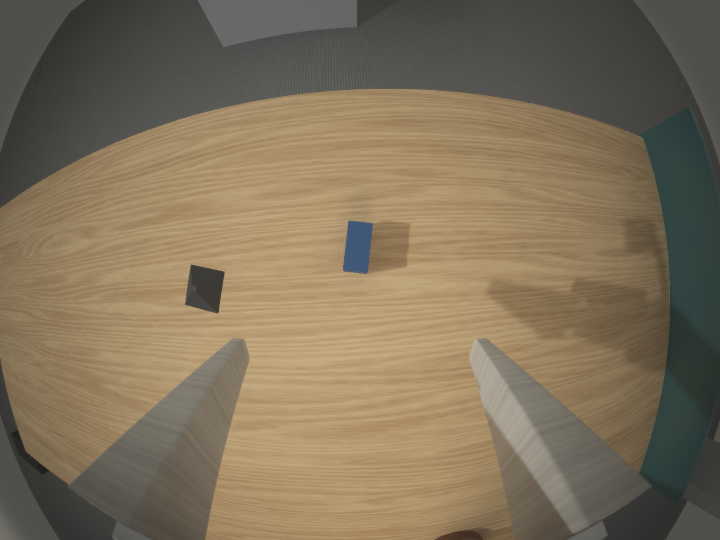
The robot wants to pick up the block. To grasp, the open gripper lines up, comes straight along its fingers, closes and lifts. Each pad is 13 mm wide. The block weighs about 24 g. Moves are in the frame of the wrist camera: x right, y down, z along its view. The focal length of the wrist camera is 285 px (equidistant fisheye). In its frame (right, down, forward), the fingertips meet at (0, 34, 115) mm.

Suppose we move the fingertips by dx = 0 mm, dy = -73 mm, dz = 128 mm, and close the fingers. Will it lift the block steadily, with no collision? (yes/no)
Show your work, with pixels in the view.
Open fingertips: (303, 225) and (416, 225)
Their height above the table: 23 mm
Way in: clear.
The fingers overlap it by 14 mm from their tips.
Width at the pads: 21 mm
Once gripped, the pads press on it head-on.
Weight: about 24 g
Center of mass: (358, 248)
The pads can hold that.
Answer: yes

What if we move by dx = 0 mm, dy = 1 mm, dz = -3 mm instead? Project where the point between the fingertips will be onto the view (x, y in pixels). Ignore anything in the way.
(359, 356)

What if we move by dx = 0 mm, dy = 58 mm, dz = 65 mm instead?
(359, 405)

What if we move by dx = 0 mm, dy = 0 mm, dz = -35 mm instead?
(359, 385)

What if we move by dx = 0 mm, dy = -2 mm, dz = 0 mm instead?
(359, 347)
